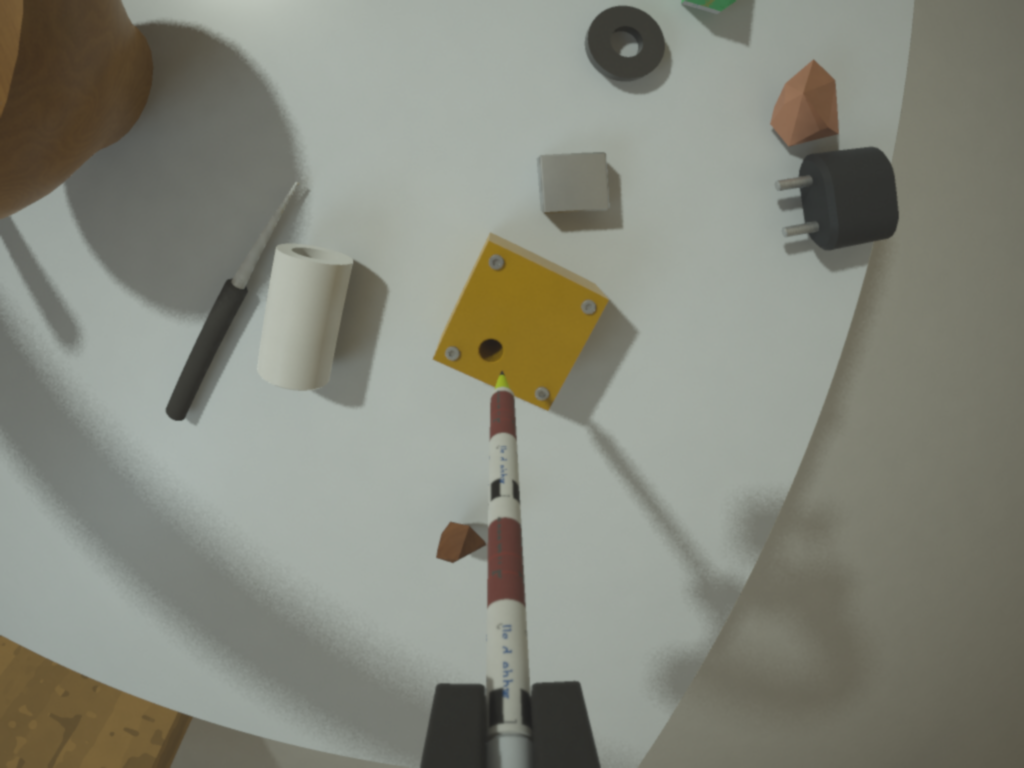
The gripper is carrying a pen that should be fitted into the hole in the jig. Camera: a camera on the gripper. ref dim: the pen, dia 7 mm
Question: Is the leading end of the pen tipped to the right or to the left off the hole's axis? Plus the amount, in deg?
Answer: 0 degrees
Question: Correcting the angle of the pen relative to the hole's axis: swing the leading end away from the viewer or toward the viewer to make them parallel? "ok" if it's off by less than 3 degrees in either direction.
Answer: Away
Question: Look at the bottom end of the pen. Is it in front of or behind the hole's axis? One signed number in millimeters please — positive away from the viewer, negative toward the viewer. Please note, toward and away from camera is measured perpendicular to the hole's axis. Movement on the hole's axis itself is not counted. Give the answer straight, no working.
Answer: -0.4
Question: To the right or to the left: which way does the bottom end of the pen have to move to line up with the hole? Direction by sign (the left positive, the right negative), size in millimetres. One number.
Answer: +3.7
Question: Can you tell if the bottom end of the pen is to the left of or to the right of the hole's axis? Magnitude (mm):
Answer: Right, 3.7 mm
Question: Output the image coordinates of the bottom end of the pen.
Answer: x=502, y=371
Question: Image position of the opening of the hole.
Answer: x=491, y=350
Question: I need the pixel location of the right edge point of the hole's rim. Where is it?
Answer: x=503, y=351
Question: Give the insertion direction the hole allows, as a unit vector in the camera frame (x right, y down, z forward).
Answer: [-0.02, -0.35, 0.94]
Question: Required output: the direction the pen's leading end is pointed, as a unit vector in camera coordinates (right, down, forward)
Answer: [-0.02, -0.48, 0.88]
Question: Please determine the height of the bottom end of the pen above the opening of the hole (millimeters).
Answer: 22.8 mm
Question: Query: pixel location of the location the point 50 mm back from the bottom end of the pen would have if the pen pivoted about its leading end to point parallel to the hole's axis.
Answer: x=502, y=443
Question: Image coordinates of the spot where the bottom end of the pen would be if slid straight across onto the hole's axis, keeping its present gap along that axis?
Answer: x=490, y=372
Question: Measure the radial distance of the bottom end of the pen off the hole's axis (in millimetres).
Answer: 3.8 mm
